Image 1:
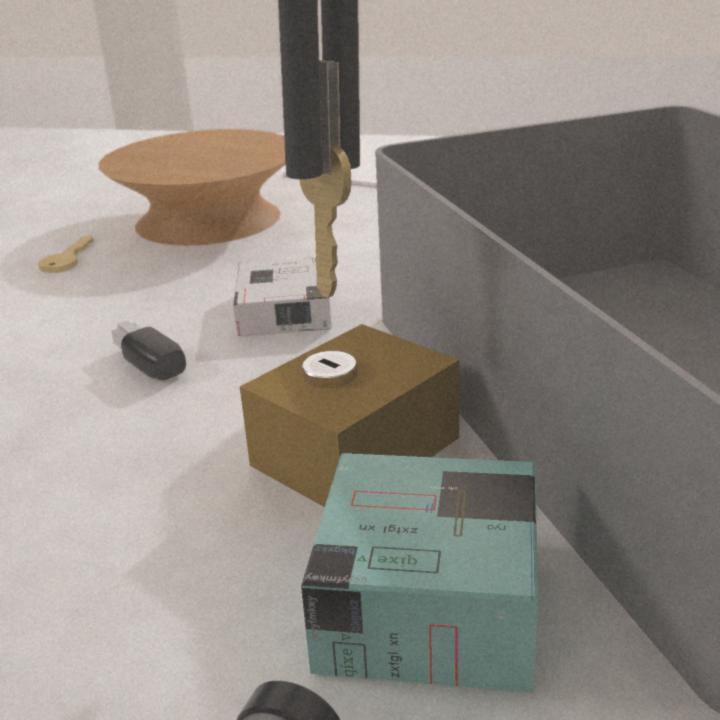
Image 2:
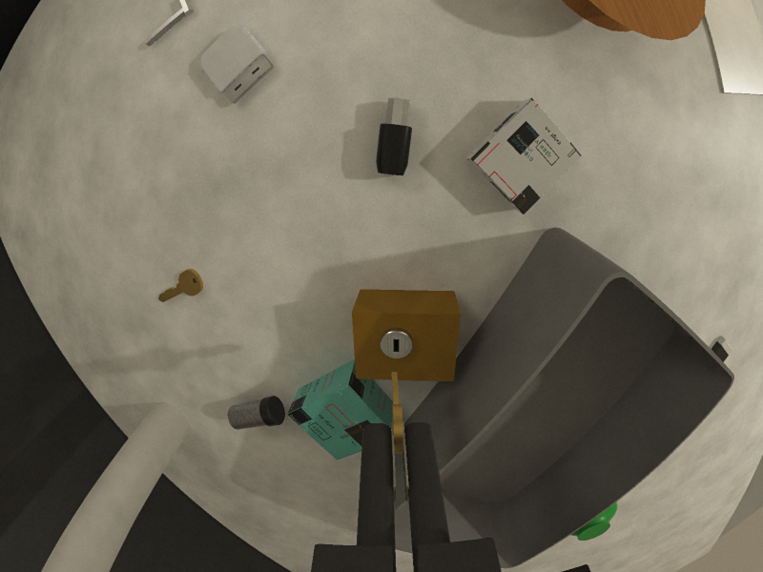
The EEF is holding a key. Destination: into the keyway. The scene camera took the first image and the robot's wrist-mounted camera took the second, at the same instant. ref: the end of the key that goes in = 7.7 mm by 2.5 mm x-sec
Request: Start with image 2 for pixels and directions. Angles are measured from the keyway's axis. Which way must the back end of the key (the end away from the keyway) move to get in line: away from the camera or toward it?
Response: Away from the camera
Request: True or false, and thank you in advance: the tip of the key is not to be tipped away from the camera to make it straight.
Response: True
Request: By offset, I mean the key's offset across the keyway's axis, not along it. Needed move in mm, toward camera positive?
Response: 2 mm
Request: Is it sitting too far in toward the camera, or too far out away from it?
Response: Too far out away from it
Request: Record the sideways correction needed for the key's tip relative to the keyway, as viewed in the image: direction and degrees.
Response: Right, 5°
